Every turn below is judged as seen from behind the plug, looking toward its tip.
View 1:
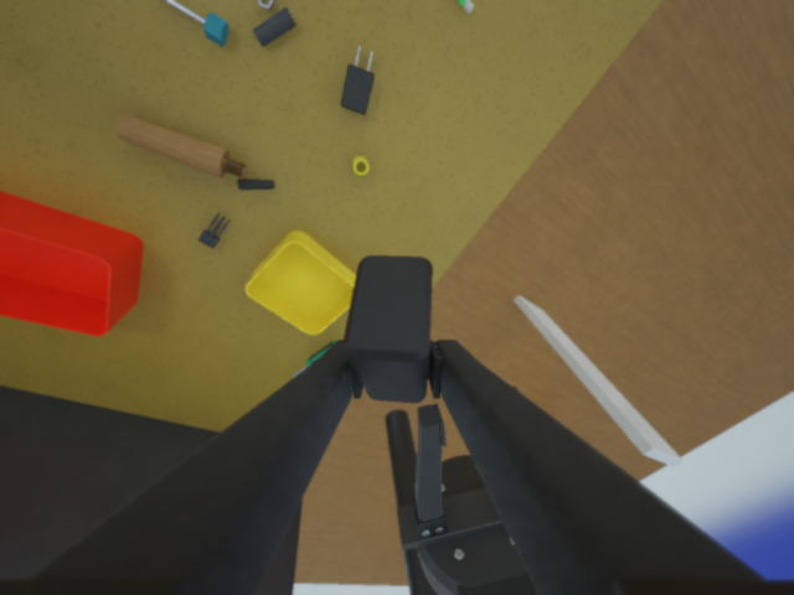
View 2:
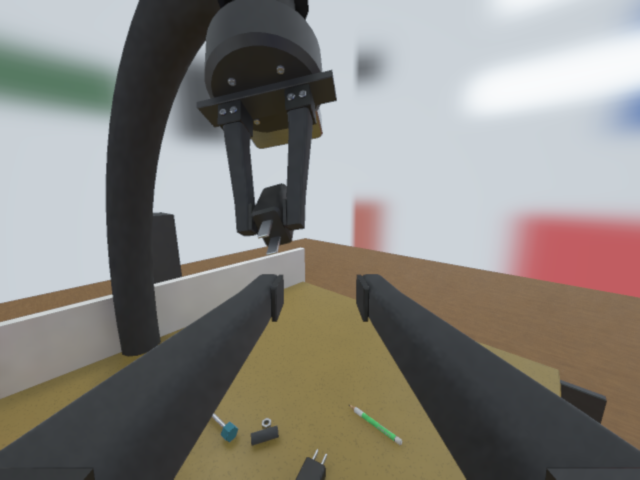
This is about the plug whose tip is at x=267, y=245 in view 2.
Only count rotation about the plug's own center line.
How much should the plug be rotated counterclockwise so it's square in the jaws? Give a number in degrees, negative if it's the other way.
5

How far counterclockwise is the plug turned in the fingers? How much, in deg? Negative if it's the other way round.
-5

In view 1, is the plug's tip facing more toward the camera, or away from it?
away
